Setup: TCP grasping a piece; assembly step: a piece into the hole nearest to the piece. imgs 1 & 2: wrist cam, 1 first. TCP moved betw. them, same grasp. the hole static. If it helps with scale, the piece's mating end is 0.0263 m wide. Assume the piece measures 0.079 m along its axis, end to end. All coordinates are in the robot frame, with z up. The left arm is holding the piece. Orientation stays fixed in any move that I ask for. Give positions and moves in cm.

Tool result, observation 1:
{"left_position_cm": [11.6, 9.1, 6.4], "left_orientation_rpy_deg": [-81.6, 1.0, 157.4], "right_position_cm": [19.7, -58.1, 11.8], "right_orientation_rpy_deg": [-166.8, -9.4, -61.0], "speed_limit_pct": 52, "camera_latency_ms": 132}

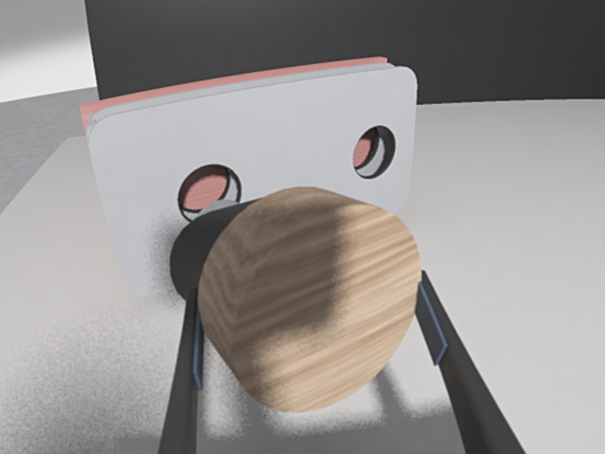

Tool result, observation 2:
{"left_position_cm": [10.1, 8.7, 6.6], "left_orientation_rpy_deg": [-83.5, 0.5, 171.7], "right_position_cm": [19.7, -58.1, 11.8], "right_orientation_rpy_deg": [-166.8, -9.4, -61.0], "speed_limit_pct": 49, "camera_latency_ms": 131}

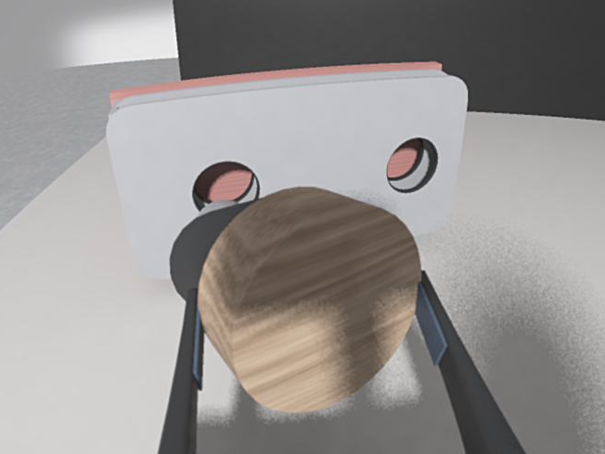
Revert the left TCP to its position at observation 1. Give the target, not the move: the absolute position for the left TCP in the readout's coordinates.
[11.6, 9.1, 6.4]

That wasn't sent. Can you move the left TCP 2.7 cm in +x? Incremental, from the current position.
[2.7, 0.0, 0.0]

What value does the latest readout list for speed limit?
49%
